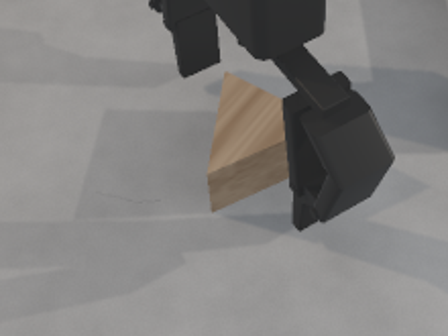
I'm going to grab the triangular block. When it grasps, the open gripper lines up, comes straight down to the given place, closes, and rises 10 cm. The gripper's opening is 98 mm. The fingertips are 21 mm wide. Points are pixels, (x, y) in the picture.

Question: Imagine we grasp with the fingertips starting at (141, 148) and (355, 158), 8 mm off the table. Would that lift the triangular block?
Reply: Yes.
